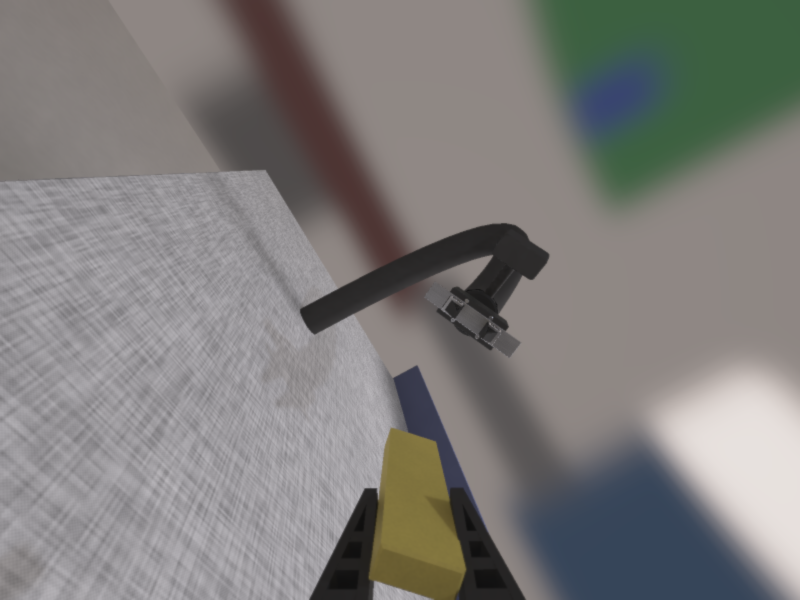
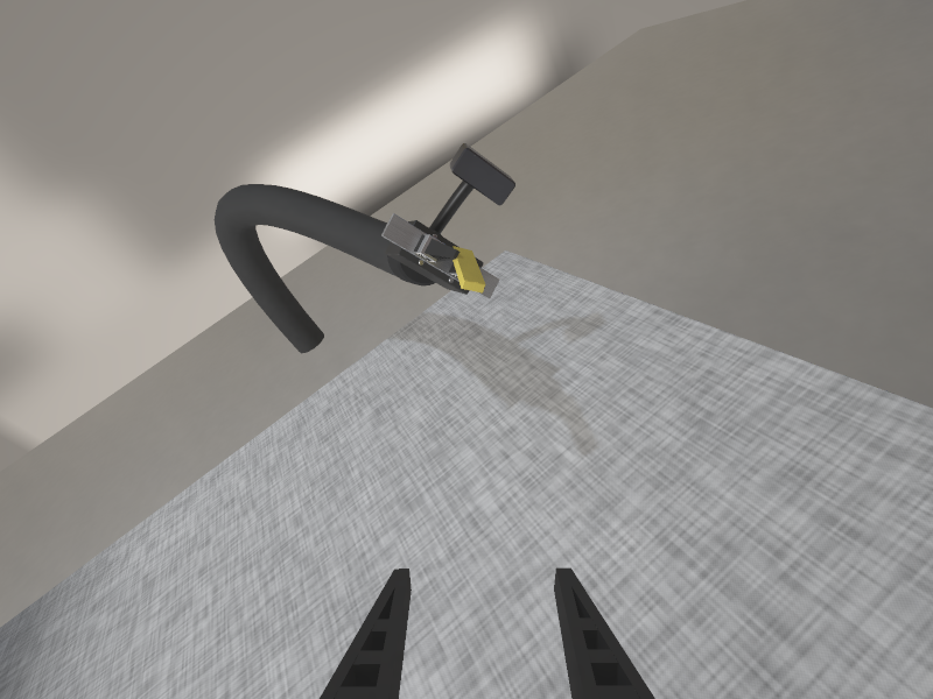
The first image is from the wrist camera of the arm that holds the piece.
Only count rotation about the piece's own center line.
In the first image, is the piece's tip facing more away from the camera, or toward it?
away

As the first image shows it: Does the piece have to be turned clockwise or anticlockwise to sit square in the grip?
anticlockwise

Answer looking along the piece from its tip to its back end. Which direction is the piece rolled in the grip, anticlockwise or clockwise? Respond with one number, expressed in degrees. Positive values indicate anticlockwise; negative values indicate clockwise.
18

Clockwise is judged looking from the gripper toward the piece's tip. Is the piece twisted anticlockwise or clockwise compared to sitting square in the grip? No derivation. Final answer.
clockwise

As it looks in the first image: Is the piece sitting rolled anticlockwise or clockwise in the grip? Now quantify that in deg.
18° clockwise
